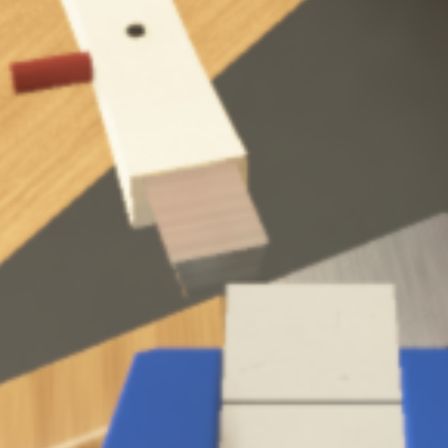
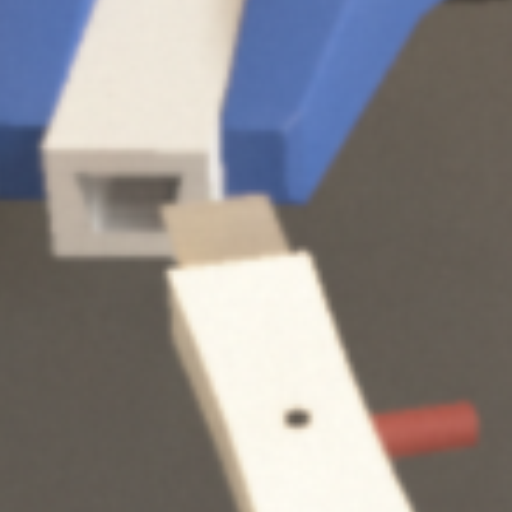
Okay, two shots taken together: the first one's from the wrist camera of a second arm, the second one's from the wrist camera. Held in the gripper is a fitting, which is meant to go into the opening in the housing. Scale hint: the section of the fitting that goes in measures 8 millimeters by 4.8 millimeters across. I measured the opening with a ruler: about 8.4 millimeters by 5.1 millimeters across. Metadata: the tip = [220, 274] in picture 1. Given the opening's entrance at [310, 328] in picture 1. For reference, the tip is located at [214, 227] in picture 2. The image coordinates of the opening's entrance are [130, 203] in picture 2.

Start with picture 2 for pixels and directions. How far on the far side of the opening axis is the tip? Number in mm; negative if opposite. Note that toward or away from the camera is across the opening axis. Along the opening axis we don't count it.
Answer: -2.9

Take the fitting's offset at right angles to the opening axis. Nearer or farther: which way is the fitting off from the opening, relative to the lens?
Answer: Nearer

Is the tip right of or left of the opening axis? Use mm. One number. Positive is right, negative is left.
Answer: 6.6

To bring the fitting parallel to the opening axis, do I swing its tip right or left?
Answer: Right

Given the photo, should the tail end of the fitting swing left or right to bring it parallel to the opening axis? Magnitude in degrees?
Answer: Left, 16°
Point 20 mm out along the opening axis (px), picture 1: [308, 164]
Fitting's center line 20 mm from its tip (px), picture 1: [164, 126]
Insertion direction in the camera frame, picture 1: [0.00, 0.60, -0.80]
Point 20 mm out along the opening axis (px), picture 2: [91, 337]
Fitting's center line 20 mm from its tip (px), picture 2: [265, 363]
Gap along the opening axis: 5.1 mm
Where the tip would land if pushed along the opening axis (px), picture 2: [221, 195]
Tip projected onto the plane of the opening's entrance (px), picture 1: [218, 320]

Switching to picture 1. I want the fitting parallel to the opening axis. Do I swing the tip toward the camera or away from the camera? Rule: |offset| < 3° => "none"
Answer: none
